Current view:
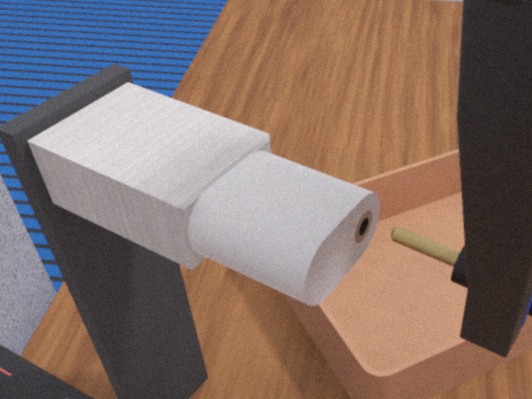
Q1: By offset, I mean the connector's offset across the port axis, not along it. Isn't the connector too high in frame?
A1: Yes

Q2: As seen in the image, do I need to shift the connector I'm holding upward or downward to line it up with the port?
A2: downward

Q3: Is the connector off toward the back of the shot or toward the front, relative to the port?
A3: Toward the back

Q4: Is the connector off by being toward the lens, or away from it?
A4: Away from the lens, 1.4 mm.
